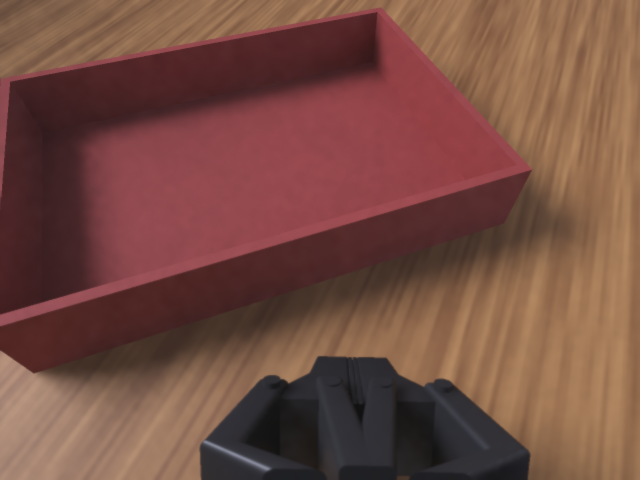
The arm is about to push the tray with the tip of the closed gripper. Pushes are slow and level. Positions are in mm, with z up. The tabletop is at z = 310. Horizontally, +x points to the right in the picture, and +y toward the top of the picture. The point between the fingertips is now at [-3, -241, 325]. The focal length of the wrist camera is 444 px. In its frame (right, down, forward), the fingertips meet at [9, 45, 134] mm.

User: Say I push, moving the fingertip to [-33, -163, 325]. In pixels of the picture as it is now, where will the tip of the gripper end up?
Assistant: [268, 196]

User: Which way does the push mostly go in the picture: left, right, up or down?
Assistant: up

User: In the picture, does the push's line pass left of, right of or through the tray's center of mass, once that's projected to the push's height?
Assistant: Through it

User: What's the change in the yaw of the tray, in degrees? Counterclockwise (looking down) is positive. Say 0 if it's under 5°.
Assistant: 0

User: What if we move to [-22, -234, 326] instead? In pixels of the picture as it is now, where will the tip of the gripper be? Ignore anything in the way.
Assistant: [290, 365]

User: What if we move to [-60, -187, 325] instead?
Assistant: [192, 244]

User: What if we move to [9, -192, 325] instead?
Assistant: [379, 254]

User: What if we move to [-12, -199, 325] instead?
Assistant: [320, 272]

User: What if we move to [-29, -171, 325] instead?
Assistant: [278, 212]
